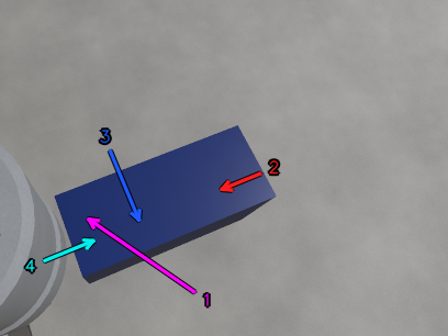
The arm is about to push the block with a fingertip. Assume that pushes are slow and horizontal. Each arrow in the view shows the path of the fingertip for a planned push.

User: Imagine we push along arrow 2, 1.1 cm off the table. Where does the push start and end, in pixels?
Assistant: From (260, 173) to (221, 189)

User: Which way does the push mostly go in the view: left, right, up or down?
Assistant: left

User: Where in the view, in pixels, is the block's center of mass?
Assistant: (159, 209)

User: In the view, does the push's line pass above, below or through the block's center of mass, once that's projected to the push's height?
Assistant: Through it

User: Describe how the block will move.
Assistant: It slides along with almost no turn.
